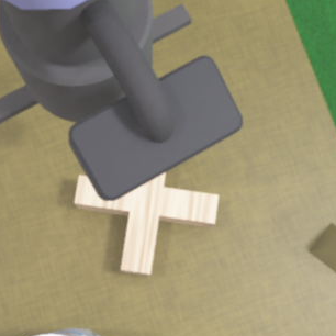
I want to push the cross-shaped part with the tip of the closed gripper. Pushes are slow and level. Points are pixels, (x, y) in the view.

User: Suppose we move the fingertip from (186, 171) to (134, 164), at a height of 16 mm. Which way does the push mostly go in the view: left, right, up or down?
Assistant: left

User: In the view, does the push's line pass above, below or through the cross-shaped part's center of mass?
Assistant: Above it

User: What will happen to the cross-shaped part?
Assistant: It slides, and turns counterclockwise by about 30° (seen from above).
